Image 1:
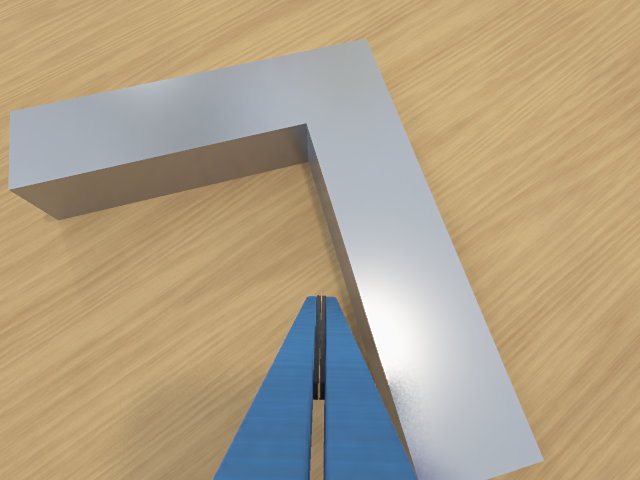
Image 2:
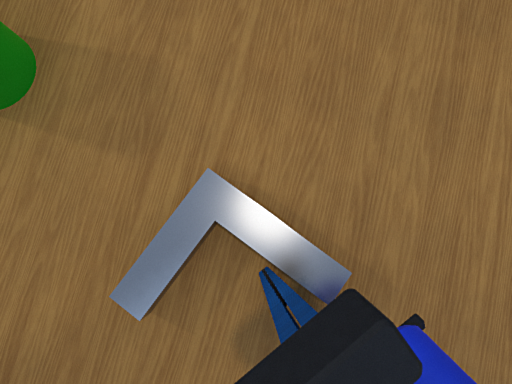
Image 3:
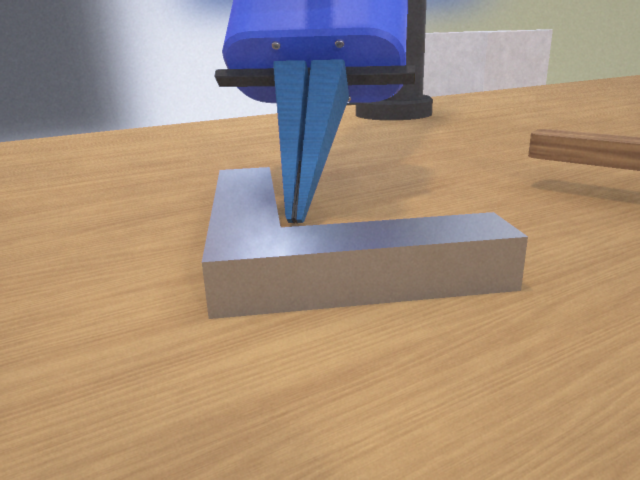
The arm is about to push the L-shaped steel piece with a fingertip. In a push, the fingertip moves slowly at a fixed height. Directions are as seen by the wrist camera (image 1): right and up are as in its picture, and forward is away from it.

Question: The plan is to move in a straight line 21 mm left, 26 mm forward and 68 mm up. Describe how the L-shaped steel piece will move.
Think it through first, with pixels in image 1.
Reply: The push goes from (321, 302) to (262, 102).
In image 1, it goes mostly up.
The center of mass is at (292, 192). Projected to the push's height, it's at (293, 199).
The push's line passes through the center of mass.
Pushing up, through the center of mass, slides it with almost no turn.
Answer: It slides along with almost no turn.
